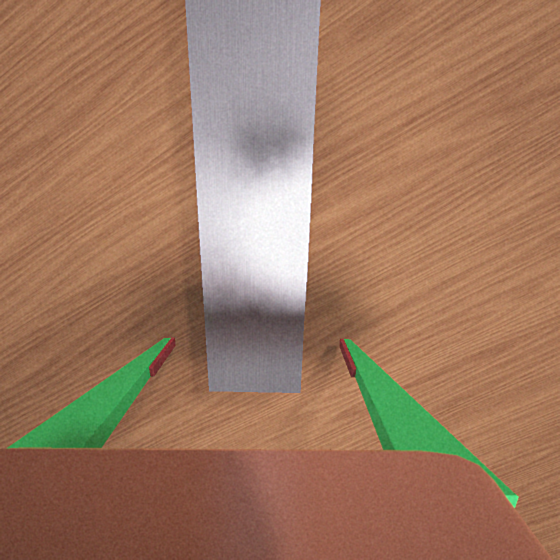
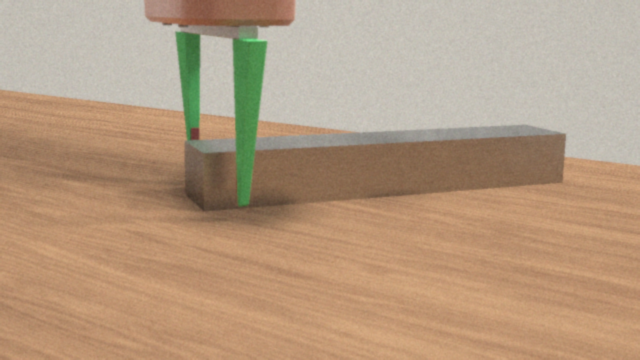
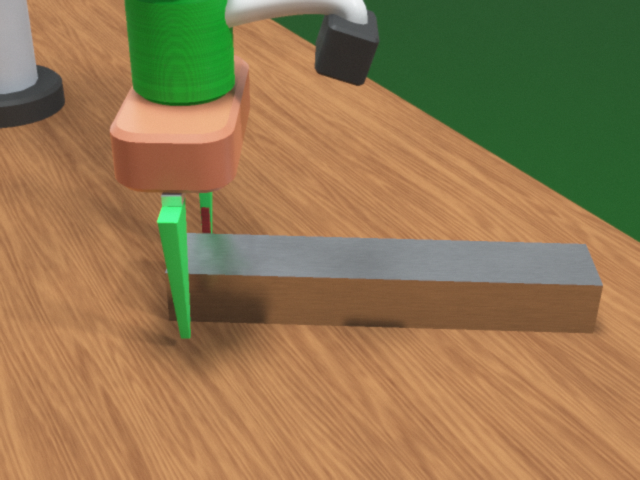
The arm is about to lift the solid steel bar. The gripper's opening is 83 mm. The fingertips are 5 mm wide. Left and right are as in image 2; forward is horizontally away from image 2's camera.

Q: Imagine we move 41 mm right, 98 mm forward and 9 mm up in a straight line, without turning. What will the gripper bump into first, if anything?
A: The solid steel bar
